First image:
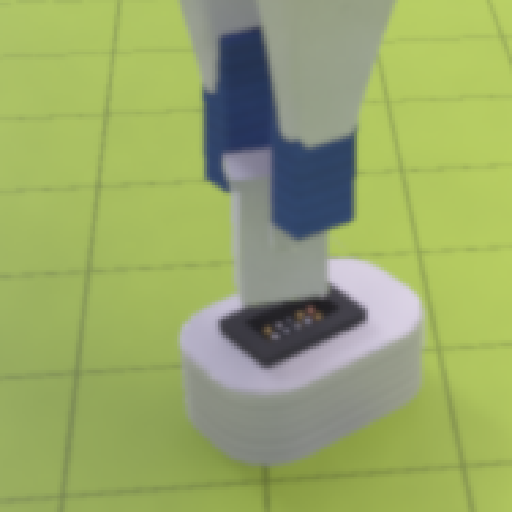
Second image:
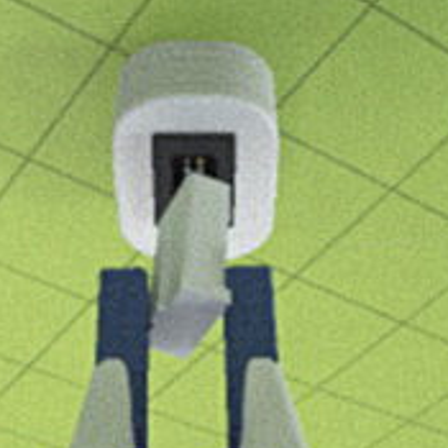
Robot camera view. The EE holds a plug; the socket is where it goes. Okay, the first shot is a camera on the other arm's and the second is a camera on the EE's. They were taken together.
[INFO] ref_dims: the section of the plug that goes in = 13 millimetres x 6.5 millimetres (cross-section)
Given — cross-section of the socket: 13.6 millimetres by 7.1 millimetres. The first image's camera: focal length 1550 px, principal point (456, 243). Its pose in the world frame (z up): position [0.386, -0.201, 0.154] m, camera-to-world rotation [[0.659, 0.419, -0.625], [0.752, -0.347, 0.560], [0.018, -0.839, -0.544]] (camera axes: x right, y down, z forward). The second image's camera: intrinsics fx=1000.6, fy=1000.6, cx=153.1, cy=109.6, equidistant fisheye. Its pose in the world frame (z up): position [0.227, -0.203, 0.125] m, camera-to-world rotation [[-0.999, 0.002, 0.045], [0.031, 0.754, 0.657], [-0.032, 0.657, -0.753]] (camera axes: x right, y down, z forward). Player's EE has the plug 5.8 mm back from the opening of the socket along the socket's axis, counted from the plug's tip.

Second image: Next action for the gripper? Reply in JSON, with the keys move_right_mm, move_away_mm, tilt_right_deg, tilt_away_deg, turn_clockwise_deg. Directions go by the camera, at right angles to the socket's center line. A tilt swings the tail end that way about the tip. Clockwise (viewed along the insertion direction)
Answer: {"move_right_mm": 0.1, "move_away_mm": 2.0, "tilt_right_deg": 3, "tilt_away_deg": 0, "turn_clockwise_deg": -24}

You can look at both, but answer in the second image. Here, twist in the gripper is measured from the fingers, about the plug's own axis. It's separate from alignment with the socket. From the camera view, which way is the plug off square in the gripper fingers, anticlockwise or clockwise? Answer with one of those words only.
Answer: clockwise

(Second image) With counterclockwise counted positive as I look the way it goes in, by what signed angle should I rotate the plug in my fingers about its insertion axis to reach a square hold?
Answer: 24°
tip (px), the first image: (281, 288)
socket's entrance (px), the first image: (293, 315)
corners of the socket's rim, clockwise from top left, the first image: (242, 321), (314, 288), (342, 308), (270, 342)
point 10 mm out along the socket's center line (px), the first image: (290, 260)
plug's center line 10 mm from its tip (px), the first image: (280, 233)
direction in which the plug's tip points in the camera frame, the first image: [-0.05, 0.82, 0.58]
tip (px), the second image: (193, 205)
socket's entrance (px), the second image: (194, 186)
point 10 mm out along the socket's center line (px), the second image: (193, 234)
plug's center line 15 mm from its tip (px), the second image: (187, 282)
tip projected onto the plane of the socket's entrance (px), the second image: (193, 177)
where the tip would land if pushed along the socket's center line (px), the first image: (282, 320)

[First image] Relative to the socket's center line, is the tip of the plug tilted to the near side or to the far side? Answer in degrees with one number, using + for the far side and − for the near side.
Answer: +2
